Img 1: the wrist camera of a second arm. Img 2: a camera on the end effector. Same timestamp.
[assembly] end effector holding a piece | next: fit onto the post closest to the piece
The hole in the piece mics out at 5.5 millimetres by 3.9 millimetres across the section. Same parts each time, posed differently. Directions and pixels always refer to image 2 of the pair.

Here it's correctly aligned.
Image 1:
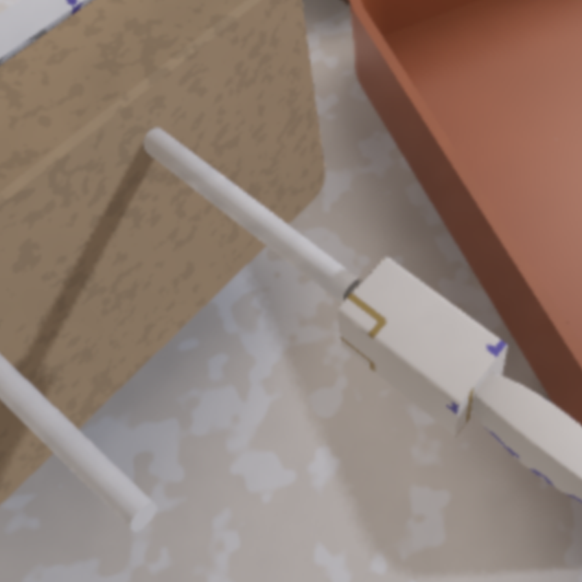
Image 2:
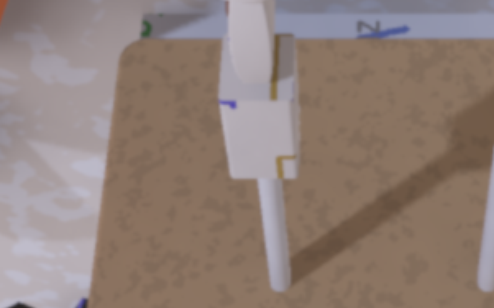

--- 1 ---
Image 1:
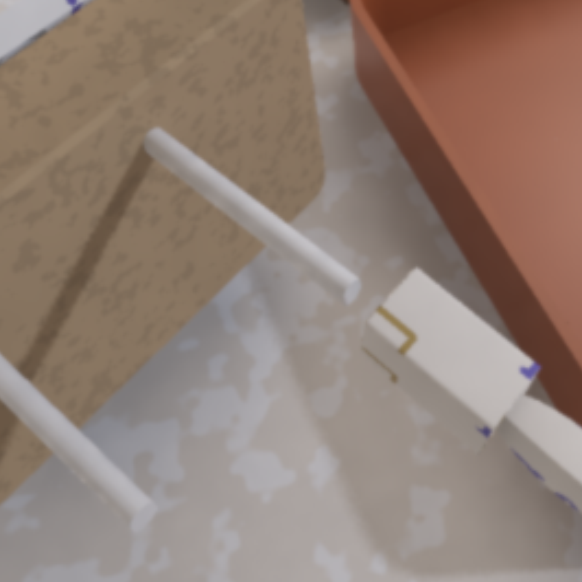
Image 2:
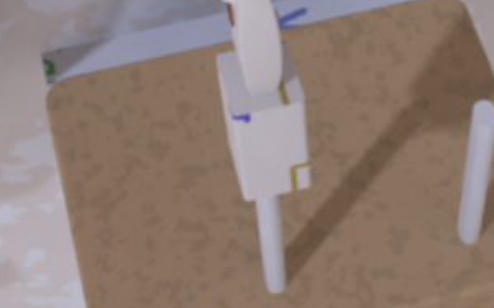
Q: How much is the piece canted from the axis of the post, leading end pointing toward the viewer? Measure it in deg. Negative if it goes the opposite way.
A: 6
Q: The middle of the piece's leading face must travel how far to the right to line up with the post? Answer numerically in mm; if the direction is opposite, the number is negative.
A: -1.0
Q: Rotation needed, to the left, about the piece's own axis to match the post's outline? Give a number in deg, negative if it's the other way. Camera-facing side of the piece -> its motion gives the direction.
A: -1
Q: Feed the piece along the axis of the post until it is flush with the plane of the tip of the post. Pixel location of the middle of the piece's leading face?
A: [272, 187]
